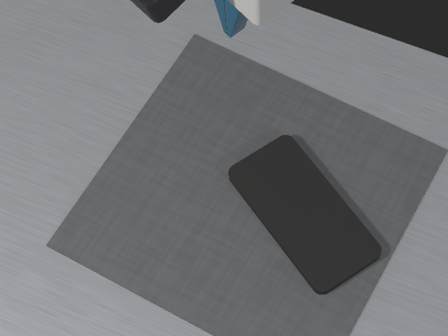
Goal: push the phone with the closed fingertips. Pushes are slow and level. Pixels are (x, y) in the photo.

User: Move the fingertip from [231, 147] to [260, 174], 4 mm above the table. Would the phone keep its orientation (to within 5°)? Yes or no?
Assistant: Yes
